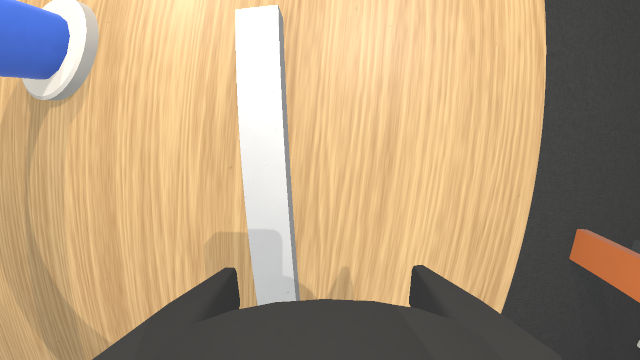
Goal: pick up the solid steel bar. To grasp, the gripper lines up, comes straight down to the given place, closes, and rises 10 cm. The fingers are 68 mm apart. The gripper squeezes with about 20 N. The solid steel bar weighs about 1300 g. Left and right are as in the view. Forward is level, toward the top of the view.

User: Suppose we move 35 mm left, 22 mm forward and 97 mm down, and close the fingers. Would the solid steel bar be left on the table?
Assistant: No

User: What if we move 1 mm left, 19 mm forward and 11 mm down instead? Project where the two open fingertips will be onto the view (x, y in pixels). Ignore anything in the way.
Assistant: (238, 232) and (404, 230)

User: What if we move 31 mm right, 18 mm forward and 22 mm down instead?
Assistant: (317, 227) and (464, 222)

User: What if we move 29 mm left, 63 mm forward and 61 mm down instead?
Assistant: (209, 126) and (332, 122)
